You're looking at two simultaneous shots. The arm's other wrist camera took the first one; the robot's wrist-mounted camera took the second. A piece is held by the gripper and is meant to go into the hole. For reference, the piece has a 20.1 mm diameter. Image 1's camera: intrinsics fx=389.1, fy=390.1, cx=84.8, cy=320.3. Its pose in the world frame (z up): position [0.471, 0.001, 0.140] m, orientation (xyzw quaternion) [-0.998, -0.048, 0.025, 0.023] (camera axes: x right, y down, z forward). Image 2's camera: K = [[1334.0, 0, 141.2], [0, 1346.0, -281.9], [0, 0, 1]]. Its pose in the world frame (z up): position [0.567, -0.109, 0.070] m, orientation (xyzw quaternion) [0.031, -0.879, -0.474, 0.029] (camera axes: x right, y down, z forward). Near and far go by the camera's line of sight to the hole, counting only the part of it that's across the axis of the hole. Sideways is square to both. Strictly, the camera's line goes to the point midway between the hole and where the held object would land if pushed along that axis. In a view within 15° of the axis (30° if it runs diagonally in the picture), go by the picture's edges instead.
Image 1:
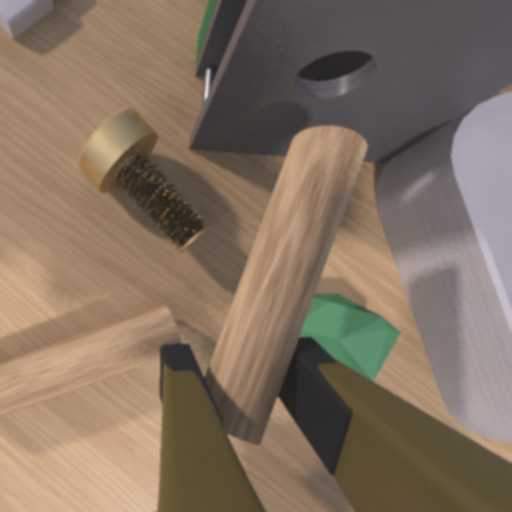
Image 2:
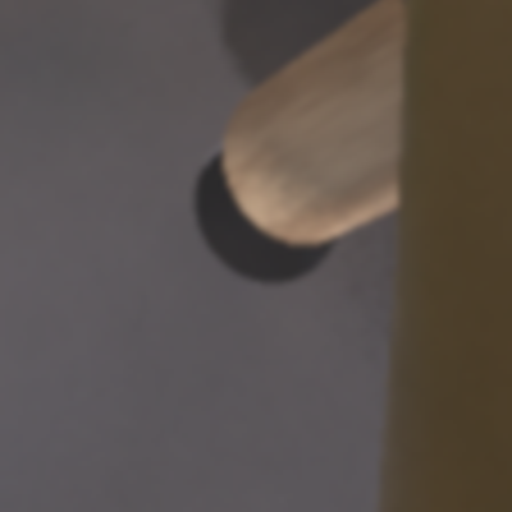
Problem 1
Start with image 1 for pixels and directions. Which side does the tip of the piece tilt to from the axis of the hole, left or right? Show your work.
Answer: Tip at (327, 147)
50 mm back along its center line: (270, 303)
If it were straight, that would be at (315, 314)
The difference has a component of 44.8 px left
At about 3.85 px/mm, that's 44.8 / 3.85 = 11.6 mm
Its back end leans asin(11.6 / 50) = 13° that way, so its tip points right
Answer: right

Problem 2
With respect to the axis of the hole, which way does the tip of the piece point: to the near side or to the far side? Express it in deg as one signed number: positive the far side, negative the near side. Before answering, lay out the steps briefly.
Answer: If it were straight, the piece would be seen about 64° from end-on
It's seen about 57° from end-on
Its back end leans 64 - 57 = 7° to the near side, so its tip points to the far side
Answer: +7
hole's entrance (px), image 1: (332, 76)
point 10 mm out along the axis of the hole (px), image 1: (330, 109)
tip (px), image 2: (294, 160)
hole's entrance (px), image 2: (268, 203)
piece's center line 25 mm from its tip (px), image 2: (390, 105)
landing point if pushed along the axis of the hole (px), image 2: (268, 202)
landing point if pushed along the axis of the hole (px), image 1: (332, 77)
